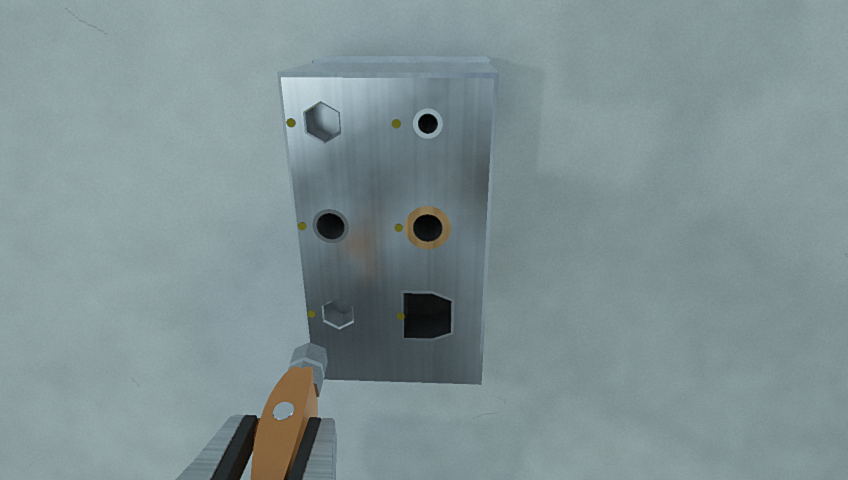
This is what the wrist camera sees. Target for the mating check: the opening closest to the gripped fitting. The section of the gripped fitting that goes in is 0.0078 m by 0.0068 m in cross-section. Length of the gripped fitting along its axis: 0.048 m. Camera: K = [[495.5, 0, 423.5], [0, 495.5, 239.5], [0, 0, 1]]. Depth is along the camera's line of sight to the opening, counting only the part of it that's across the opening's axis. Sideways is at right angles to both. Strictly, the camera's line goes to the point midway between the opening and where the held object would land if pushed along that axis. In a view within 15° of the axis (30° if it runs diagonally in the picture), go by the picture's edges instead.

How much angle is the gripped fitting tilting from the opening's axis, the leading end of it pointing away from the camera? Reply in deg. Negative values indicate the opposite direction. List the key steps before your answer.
If it were straight, the gripped fitting would be seen about 39° from end-on
It's seen about 50° from end-on
Its back end leans 50 - 39 = 11° away from the camera, so its leading end points towards the camera
=> -11
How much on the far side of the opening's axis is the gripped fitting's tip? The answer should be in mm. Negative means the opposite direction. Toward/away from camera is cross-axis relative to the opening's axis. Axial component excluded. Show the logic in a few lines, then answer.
Leading end at (311, 354), opening at (337, 314)
Gap along the axis ≈ 20.0 mm
Pushed straight in, it lands at (331, 306)
Its miss has a component of 4.9 px towards the camera
Scale that way ≈ 3.29 px/mm
Offset = 4.9 / 3.29 = 1.5 mm
=> -1.5
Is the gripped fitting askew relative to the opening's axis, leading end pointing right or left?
Left
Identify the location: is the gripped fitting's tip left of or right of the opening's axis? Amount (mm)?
2.2 mm left
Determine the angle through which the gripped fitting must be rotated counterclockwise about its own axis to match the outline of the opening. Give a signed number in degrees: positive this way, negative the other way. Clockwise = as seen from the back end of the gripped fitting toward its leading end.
0
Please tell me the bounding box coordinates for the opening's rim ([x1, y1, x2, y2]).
[323, 300, 352, 327]
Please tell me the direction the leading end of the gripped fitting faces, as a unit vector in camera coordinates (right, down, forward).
[0.03, -0.58, 0.82]
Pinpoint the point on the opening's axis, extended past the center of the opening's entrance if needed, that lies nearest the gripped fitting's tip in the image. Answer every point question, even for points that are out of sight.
(318, 362)
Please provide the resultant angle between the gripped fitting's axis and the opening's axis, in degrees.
12
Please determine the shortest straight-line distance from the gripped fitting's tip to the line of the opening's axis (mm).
2.6
